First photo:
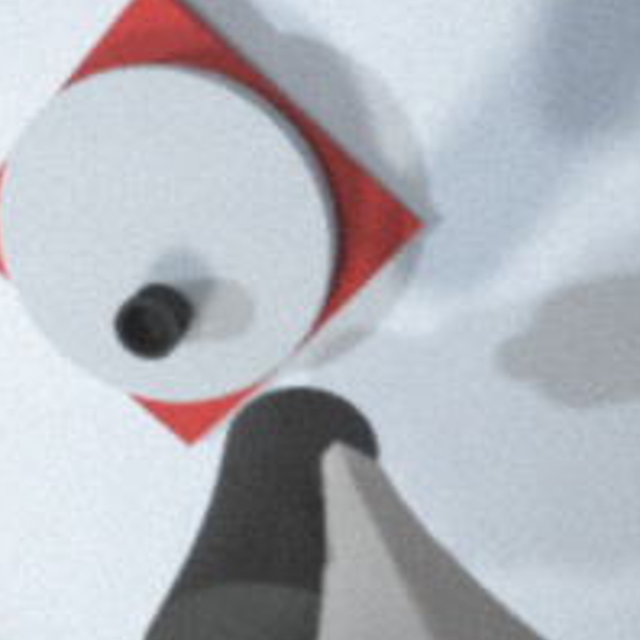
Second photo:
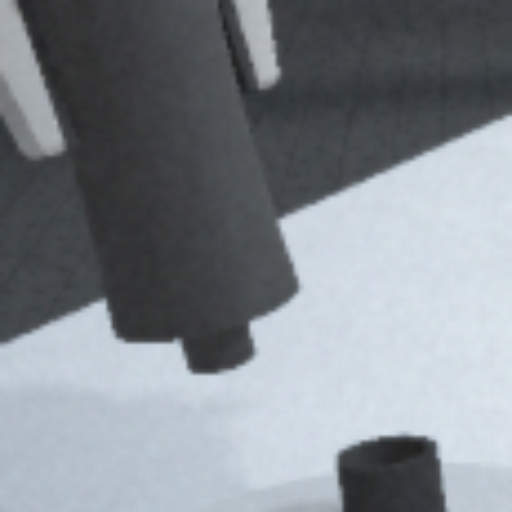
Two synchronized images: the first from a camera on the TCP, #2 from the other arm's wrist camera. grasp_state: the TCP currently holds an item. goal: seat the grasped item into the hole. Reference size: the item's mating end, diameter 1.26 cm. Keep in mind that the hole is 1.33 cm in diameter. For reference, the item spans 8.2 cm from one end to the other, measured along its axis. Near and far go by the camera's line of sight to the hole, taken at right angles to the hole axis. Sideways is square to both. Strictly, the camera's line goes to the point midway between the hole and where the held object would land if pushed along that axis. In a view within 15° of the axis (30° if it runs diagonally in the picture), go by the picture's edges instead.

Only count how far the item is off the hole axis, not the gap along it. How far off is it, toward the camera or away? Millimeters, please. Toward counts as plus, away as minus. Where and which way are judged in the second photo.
-37.1 mm

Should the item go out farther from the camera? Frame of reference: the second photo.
No

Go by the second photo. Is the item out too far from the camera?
Yes

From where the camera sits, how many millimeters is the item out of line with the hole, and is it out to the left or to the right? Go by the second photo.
25.4 mm, to the left

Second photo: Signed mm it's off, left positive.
25.4 mm

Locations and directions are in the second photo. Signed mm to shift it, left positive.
-25.4 mm

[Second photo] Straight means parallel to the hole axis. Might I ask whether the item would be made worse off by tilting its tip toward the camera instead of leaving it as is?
No

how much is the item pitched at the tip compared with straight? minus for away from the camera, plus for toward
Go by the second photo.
-3°

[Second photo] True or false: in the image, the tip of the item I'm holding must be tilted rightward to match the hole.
False

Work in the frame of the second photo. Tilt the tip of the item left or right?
Left

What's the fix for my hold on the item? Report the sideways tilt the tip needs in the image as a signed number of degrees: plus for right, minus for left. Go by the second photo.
-6°
